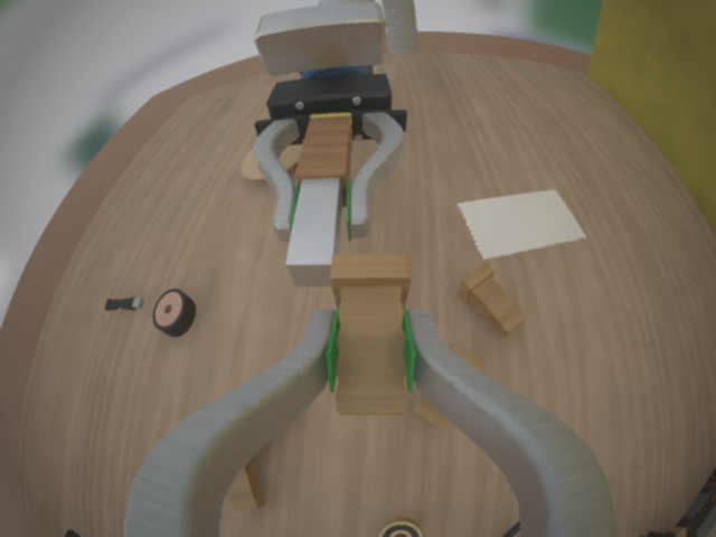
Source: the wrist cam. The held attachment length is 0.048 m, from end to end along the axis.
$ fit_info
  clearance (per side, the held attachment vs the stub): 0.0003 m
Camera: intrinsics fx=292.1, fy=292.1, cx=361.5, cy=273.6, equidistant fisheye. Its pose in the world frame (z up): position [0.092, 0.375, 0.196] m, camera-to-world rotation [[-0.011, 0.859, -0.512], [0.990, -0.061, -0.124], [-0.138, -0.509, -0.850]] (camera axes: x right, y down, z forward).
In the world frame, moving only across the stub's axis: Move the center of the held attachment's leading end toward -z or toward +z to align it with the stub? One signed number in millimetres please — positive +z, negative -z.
-0.6
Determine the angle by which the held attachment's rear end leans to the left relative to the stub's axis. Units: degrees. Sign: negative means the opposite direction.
0
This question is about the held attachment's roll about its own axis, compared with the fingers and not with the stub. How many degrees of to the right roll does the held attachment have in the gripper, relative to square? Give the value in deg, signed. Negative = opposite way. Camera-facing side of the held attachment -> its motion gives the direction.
0
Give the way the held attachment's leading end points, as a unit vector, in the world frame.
[-1.00, 0.00, 0.01]
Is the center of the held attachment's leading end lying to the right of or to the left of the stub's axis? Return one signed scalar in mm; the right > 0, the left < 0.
+20.7
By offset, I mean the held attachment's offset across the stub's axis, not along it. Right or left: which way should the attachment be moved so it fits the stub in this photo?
left
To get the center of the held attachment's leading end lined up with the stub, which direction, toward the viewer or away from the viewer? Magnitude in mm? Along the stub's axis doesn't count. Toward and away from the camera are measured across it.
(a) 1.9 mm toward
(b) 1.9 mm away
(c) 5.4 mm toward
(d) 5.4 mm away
d
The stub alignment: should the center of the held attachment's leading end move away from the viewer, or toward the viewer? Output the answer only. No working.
away
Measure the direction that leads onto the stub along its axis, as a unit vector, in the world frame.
[-1.00, 0.00, 0.01]
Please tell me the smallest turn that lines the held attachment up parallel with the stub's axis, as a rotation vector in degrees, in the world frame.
[0, 0, 0]
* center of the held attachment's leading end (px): (370, 272)
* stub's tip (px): (312, 276)
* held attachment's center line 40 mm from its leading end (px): (371, 388)
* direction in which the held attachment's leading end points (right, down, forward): [0.01, -0.87, 0.50]
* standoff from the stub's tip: 0.1 mm
